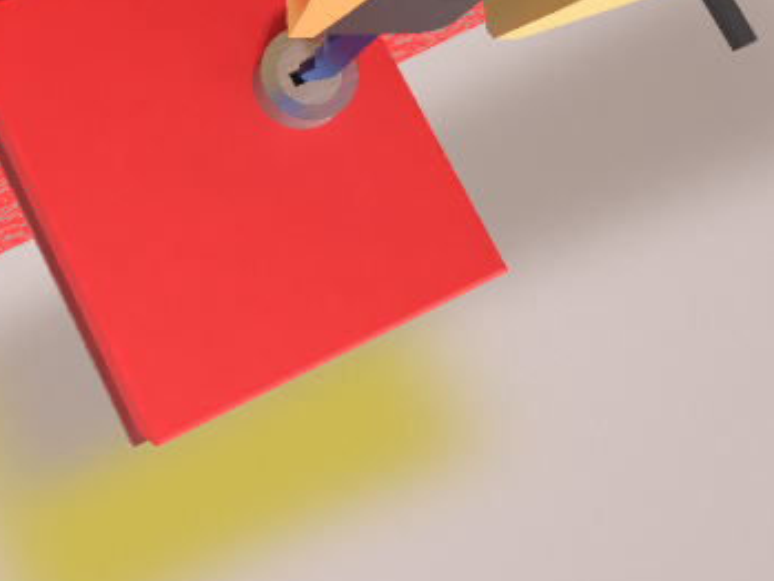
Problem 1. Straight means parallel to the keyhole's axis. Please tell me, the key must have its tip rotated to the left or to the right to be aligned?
To the left.
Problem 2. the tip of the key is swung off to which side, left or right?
right
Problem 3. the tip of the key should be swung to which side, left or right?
left
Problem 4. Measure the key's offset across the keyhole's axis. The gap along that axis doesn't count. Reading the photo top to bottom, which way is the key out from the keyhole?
Toward the bottom
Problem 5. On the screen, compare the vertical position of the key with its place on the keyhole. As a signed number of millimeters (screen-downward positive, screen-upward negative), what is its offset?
+2 mm
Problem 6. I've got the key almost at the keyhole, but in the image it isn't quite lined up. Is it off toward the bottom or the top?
bottom
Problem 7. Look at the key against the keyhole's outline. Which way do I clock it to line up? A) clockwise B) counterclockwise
B
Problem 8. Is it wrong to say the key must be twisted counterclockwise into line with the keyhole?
No
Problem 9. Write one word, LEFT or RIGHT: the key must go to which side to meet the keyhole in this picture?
RIGHT
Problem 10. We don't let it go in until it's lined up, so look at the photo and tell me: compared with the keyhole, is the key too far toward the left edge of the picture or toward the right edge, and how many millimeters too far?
Toward the left edge, 1 mm
